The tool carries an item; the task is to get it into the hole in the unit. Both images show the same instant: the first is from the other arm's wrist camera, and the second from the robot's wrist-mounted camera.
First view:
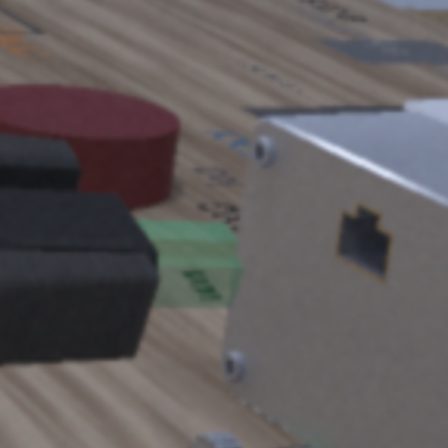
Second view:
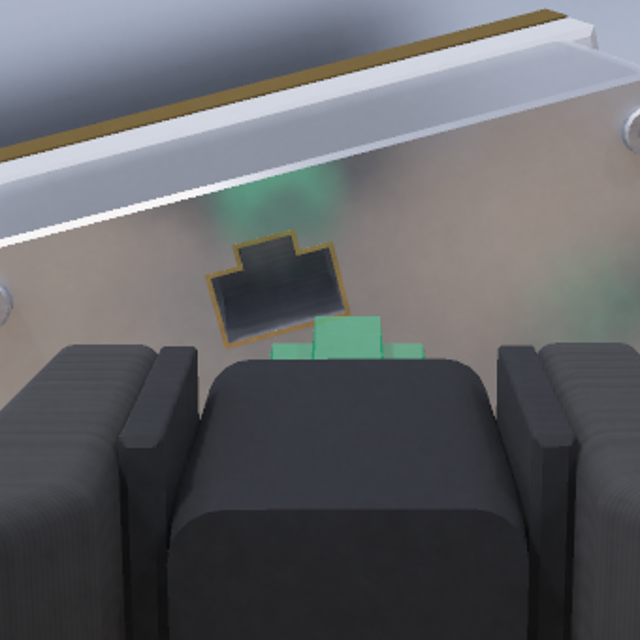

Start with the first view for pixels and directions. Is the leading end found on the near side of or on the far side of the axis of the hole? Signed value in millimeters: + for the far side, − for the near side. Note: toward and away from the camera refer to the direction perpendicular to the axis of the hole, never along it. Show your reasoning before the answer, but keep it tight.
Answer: The first view: leading end at (222, 265), hole at (363, 245)
The second view: leading end at (347, 383), hole at (278, 295)
Let g be the gap along the axis, d the offset away from the first view's camera, and s the offset downward in the first view
s ≈ 1.1 mm
In the first view it looks 20.0 mm out along the axis: 0.79 g + 0.62 d = 20.0
In the second view it looks 3.5 mm across the axis (right is positive): -0.93 d + 0.38 s = 3.5
Solving: g = 27.9 mm, d = -3.3 mm
So: -3.3
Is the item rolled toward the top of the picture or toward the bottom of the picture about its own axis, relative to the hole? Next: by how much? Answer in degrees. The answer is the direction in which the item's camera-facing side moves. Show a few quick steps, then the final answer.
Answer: Across its leading end, its midline runs from (213, 292) to (231, 239)
Matched to the hole, that would run from (216, 295) to (228, 236)
So it's rolled about 14° toward the bottom of the picture
So: 14° down
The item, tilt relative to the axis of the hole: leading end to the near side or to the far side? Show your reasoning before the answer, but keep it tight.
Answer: If it were straight, the item would be seen about 56° from end-on
It's seen about 61° from end-on
Its rear end leans 61 - 56 = 5° to the far side, so its leading end points to the near side
So: near side
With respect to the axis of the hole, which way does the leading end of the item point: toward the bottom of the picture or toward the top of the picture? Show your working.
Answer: Leading end at (222, 265)
10 mm back along its center line: (159, 264)
If it were straight, that would be at (162, 271)
The difference has a component of 7.4 px toward the top of the picture
At about 7.28 px/mm, that's 7.4 / 7.28 = 1.0 mm
Its rear end leans asin(1.0 / 10) = 6° that way, so its leading end points toward the bottom of the picture
So: down
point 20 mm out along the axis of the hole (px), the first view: (254, 255)
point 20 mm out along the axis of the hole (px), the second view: (295, 363)
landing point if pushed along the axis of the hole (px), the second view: (313, 283)
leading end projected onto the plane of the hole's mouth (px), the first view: (378, 251)
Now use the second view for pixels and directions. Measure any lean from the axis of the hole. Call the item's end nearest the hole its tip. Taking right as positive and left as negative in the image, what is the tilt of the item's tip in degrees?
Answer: 6°
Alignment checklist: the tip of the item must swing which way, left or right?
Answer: left
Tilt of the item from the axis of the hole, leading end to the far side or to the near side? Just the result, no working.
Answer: far side
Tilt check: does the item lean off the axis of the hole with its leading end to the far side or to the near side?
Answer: far side
